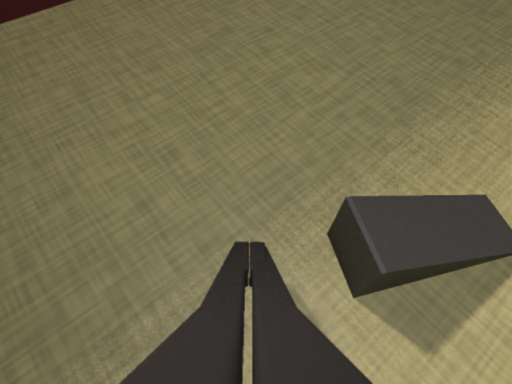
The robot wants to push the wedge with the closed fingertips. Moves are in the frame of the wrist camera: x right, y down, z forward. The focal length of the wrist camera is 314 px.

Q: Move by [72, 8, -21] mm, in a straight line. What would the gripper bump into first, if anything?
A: The wedge

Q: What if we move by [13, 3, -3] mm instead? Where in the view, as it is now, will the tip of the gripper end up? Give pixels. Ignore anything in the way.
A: [281, 260]
